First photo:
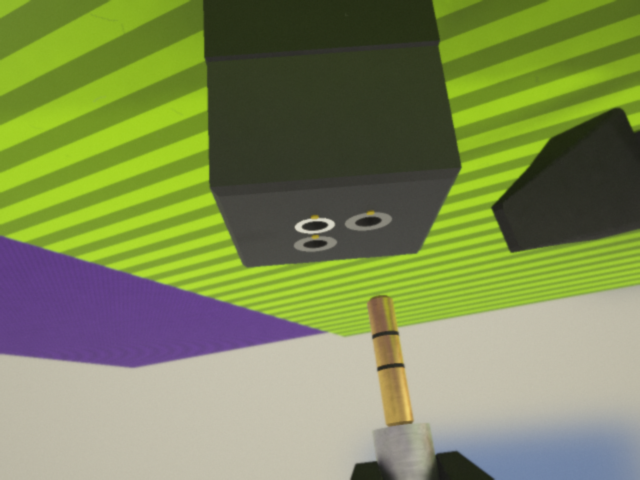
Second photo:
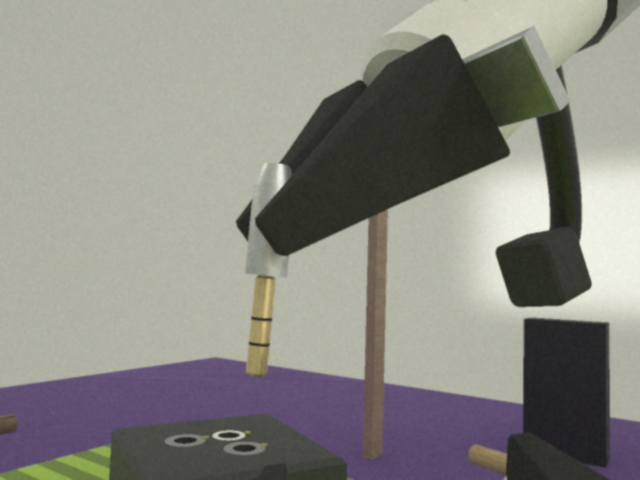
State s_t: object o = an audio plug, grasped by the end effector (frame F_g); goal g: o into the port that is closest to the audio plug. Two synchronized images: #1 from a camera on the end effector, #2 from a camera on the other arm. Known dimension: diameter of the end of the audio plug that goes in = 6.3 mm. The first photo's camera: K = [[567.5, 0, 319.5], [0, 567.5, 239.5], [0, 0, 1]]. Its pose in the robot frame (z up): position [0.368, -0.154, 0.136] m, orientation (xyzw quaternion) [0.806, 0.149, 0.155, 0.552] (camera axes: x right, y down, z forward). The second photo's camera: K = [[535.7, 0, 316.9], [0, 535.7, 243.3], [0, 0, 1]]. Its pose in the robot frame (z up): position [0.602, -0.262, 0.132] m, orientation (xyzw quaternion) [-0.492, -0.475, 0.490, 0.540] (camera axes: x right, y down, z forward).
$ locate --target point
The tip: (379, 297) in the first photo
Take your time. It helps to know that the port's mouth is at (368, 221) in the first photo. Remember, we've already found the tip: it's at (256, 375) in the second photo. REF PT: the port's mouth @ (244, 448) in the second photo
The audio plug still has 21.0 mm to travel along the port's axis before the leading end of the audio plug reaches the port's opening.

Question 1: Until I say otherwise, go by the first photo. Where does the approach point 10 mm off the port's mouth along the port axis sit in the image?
(372, 258)
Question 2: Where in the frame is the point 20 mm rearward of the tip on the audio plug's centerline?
(393, 381)
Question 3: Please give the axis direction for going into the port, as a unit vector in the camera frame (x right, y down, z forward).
[-0.09, -0.94, 0.34]
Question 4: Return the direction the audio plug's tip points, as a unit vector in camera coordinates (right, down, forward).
[-0.12, -0.91, 0.39]
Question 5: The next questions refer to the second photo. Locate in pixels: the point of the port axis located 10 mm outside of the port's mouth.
(245, 413)
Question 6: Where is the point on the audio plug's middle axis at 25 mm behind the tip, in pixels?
(264, 292)
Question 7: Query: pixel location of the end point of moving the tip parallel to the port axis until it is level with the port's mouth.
(253, 447)
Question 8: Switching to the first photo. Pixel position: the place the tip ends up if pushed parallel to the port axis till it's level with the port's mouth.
(369, 217)
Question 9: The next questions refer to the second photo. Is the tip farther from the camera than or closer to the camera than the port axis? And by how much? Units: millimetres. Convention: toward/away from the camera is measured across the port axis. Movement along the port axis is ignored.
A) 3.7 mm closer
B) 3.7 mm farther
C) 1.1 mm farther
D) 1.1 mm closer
C
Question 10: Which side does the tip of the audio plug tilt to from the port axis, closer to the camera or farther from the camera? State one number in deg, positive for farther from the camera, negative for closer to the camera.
1
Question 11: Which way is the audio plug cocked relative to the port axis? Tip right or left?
Left
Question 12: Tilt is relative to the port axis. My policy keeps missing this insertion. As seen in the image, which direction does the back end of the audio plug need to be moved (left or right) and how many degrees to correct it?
Left, 4 degrees
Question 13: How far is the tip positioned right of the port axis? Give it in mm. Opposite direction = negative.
2.6
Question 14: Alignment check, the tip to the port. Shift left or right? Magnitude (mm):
2.6 mm left
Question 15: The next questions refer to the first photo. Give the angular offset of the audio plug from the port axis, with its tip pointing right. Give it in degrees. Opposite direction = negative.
-2
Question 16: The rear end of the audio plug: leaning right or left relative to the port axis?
Right
